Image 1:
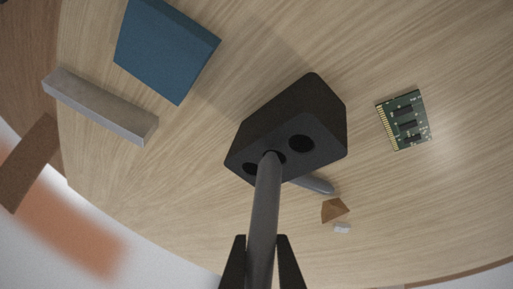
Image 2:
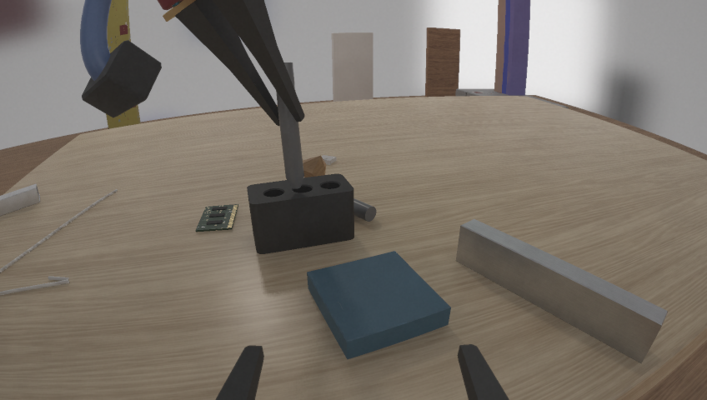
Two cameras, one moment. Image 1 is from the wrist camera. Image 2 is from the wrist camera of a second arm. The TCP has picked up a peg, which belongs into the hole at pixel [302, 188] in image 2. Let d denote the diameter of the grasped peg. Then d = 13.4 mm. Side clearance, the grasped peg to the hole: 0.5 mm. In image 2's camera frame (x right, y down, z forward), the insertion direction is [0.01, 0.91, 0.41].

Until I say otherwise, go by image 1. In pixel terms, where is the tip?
(271, 154)

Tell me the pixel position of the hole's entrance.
(273, 158)

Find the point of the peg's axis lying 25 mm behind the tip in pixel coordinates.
(267, 194)

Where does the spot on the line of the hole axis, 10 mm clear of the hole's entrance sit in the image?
(270, 171)

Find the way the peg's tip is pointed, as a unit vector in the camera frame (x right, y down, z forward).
[0.12, -0.79, 0.61]

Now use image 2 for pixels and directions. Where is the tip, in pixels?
(296, 187)

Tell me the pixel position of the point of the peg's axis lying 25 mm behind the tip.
(292, 153)

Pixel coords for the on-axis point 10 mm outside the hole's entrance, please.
(301, 175)

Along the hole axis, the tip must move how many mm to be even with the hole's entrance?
4 mm

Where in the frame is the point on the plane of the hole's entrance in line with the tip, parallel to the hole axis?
(296, 192)

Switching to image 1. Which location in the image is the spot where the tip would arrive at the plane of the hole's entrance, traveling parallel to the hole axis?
(272, 149)

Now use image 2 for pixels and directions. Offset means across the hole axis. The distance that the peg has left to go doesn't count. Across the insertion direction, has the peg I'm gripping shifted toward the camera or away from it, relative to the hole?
It has shifted toward the camera.

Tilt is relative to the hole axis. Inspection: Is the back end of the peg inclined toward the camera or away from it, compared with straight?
The back end is inclined 8° away from the camera.

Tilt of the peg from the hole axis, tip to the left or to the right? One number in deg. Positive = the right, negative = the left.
3

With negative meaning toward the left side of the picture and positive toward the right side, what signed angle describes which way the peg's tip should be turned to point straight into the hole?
-3°

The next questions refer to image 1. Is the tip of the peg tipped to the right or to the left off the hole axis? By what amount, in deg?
8 degrees left
